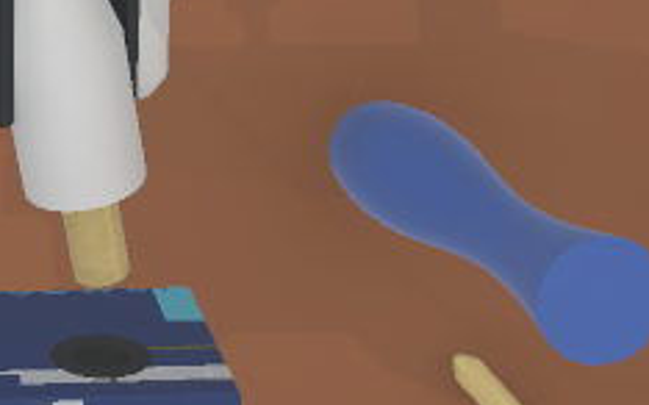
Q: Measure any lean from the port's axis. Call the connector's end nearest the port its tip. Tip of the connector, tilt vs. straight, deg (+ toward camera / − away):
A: -9.1°
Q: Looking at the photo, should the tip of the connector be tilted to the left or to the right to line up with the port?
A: To the left.
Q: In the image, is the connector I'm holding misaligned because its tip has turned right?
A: Yes
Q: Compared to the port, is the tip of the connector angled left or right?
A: Right.
